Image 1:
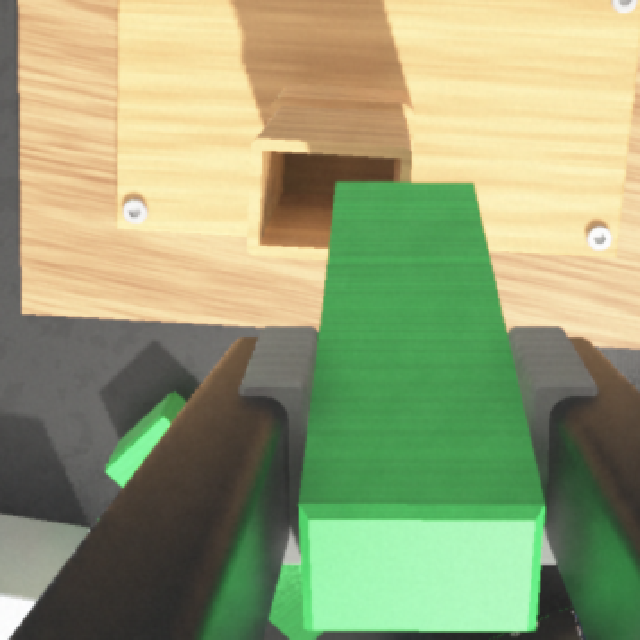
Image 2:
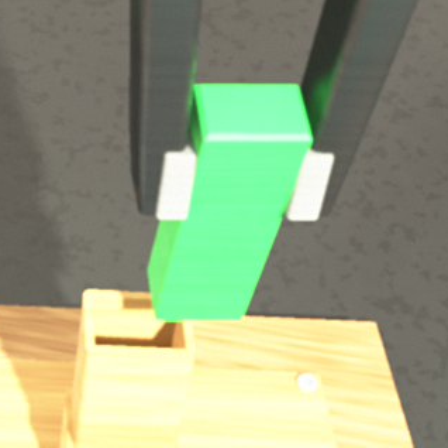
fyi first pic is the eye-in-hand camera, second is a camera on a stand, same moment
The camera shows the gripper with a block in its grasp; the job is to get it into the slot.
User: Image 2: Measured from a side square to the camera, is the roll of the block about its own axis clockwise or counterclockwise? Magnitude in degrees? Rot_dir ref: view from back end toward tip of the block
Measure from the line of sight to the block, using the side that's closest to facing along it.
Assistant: 23° counterclockwise
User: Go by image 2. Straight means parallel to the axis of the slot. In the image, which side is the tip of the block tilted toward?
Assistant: Left
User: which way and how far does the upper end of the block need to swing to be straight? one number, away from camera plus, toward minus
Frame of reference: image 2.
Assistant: +11°
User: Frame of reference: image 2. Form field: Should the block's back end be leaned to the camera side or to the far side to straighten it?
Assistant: The back end should be leaned 11° to the far side.
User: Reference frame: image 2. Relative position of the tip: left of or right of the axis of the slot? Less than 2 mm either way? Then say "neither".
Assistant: Right
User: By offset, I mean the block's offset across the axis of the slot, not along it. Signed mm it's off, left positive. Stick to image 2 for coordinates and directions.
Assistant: -13.2 mm
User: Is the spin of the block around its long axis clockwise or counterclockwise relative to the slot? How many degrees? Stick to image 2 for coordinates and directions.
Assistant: 3° counterclockwise
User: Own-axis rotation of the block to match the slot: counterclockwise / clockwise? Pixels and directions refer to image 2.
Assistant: Clockwise
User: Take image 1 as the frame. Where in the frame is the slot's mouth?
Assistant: (329, 202)
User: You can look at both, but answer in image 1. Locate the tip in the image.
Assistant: (404, 221)
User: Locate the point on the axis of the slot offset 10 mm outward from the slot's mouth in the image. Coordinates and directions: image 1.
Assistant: (326, 215)
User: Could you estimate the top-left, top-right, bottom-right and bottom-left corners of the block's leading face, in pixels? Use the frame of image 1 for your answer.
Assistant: (342, 185), (467, 185), (464, 257), (343, 257)
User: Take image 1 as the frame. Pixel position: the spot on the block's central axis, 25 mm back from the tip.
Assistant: (408, 296)
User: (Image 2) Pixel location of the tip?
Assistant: (193, 296)
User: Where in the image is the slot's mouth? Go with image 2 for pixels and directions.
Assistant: (138, 322)
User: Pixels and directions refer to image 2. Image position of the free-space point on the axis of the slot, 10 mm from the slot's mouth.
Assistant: (142, 297)
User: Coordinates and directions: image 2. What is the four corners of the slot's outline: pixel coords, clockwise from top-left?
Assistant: (91, 295), (180, 300), (187, 350), (93, 345)
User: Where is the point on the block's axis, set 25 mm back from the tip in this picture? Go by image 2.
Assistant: (209, 245)
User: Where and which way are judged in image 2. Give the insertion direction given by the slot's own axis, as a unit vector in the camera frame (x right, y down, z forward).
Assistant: [-0.02, 0.78, 0.62]
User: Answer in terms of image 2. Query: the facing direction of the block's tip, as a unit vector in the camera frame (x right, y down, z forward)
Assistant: [-0.02, 0.65, 0.76]
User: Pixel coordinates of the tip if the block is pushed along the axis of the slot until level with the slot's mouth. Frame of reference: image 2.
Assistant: (187, 324)
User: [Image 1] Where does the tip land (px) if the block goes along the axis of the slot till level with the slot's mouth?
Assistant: (403, 206)
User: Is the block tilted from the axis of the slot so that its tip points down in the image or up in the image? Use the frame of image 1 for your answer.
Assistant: Up
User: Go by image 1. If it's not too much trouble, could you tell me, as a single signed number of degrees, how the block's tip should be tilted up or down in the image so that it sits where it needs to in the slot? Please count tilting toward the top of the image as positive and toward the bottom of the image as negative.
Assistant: -11°
